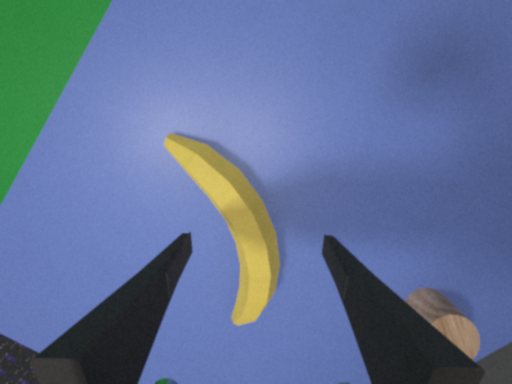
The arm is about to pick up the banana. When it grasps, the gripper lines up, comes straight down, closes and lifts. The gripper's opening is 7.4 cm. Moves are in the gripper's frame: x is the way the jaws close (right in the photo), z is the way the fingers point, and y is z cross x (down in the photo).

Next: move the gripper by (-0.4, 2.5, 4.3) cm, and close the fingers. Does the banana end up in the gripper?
Yes

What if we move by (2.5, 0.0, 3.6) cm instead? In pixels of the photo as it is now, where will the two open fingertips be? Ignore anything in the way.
(240, 215) and (343, 217)

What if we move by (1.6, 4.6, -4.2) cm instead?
(209, 378) and (372, 382)

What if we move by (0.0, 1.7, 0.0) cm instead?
(194, 267) and (319, 269)
